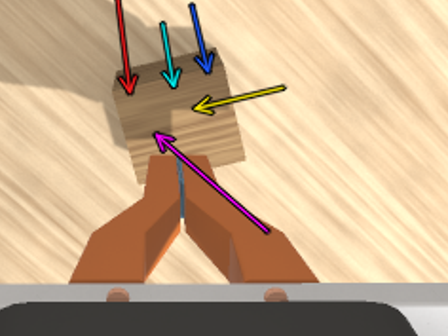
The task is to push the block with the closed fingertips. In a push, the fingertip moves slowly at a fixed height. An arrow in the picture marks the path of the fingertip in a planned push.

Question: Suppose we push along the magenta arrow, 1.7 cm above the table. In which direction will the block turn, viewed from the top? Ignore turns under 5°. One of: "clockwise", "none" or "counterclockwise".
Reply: clockwise
